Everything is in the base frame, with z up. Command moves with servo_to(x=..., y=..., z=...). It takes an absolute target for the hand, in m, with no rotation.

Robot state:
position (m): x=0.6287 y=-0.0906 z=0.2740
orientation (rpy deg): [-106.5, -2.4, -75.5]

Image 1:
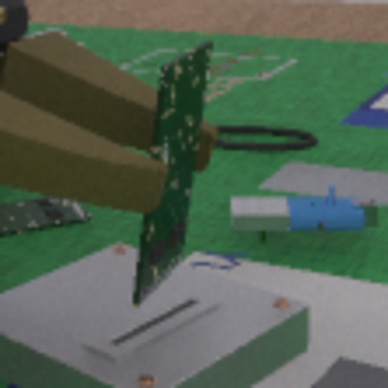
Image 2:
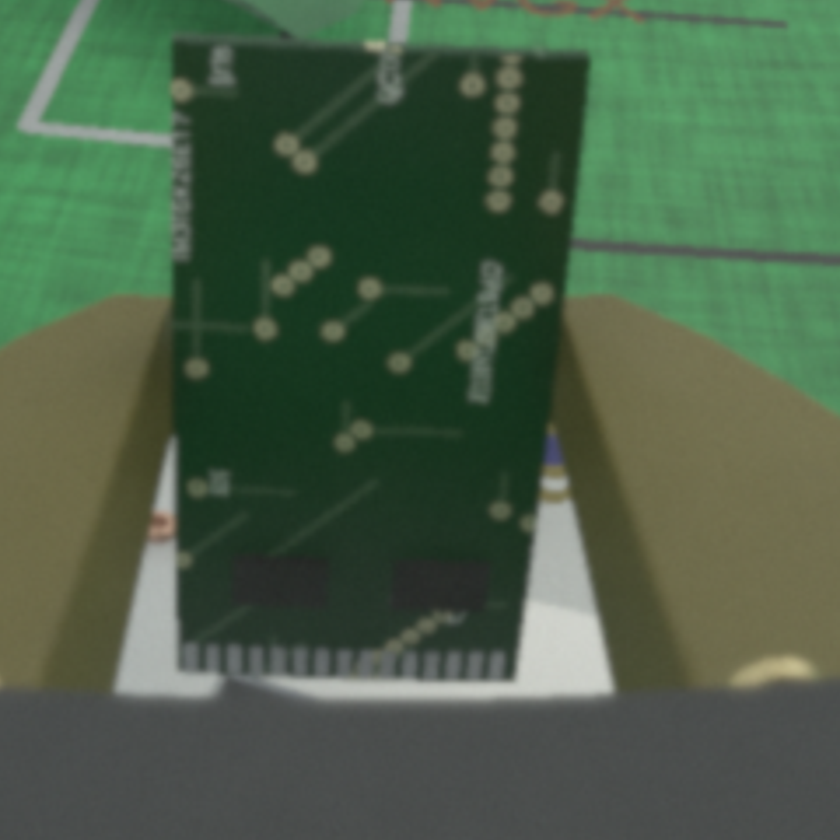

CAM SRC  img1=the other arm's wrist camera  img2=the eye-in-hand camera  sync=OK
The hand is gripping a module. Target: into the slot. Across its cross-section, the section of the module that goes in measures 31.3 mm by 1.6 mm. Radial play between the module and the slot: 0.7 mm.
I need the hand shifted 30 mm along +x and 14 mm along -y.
servo_to(x=0.6587, y=-0.1046, z=0.2740)

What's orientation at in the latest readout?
[-106.5, -2.4, -75.5]

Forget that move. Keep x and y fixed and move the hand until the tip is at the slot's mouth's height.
servo_to(x=0.6287, y=-0.0906, z=0.2646)
